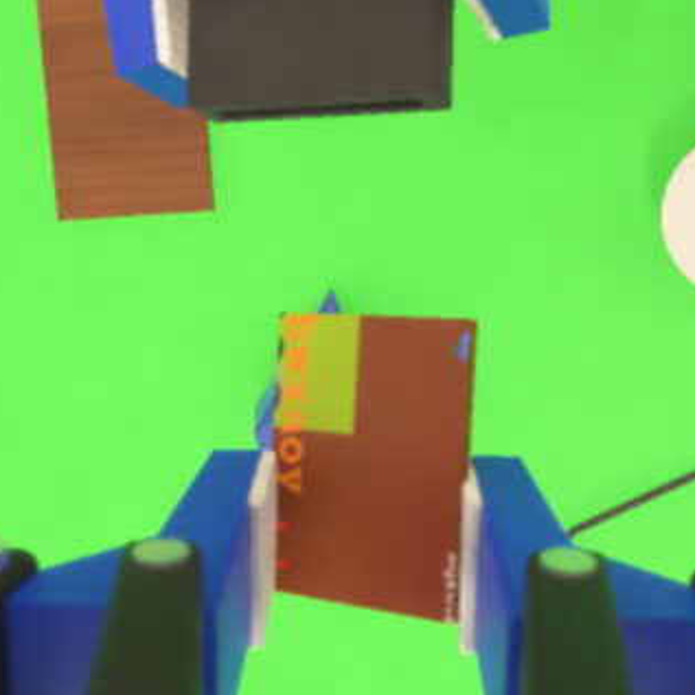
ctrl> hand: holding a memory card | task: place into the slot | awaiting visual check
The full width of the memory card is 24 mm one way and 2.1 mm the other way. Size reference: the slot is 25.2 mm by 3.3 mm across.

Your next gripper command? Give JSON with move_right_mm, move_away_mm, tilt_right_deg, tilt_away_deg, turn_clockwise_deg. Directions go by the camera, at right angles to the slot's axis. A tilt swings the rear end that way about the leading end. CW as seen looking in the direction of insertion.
{"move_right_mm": -7.0, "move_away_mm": 6.3, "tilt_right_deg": 2, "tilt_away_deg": -2, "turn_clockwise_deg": 13}
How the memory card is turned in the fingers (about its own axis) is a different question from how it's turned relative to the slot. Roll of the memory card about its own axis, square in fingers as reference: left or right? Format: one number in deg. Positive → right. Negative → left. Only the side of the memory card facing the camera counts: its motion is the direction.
-30
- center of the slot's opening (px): (318, 109)
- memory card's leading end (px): (375, 315)
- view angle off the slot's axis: 76 degrees
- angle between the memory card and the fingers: 75 degrees
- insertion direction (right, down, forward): [0.02, -1.00, 0.04]
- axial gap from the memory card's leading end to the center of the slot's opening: 24 mm
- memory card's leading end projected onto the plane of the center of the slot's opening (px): (379, 96)
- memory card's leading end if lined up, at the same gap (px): (312, 317)
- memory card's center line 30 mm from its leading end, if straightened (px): (368, 589)
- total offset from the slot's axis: 9 mm
